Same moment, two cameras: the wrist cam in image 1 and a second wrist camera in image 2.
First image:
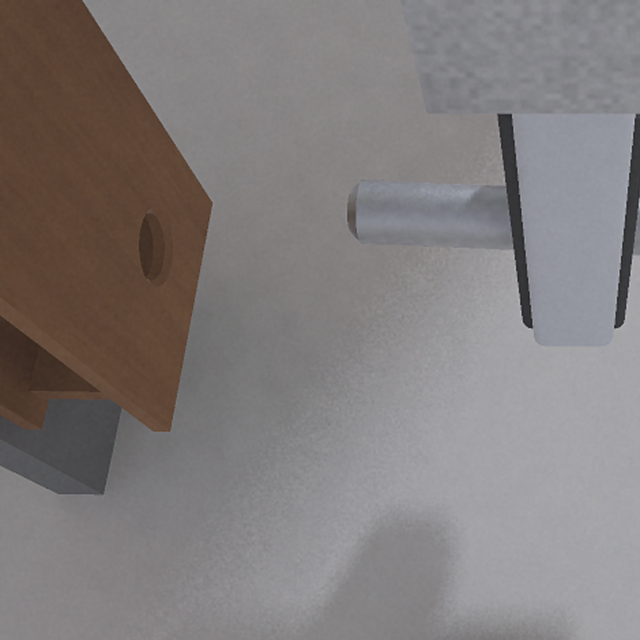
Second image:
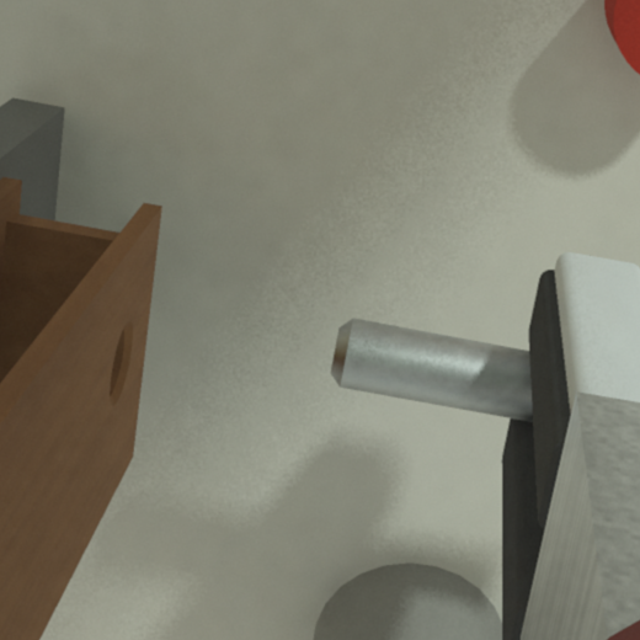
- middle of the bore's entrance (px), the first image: (156, 247)
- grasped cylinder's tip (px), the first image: (351, 211)
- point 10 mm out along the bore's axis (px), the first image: (238, 248)
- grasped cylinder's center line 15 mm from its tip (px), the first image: (470, 216)
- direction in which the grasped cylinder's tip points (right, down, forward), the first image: [-1.00, -0.04, -0.02]
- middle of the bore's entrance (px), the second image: (121, 363)
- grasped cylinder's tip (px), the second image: (334, 350)
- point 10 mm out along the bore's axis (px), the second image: (210, 378)
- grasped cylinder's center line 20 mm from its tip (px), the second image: (507, 382)
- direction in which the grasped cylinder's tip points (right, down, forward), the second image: [-0.98, -0.19, -0.11]
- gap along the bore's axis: 23.2 mm
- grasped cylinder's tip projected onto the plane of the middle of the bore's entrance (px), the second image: (127, 314)
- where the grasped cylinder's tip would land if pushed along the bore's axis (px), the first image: (166, 207)
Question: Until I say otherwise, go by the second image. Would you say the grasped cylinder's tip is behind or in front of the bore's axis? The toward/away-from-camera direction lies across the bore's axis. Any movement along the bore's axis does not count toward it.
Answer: in front
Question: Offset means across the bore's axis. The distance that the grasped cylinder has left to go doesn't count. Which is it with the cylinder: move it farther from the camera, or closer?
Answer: Move it farther from the camera, 2.1 mm.
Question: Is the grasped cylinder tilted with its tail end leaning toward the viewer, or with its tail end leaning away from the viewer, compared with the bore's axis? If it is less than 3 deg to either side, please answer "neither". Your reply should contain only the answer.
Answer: neither
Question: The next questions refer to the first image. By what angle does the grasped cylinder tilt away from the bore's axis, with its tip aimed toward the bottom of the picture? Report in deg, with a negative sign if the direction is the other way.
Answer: -1.4
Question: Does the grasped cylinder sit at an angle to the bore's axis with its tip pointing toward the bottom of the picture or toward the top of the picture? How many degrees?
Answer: up, 1.4 deg
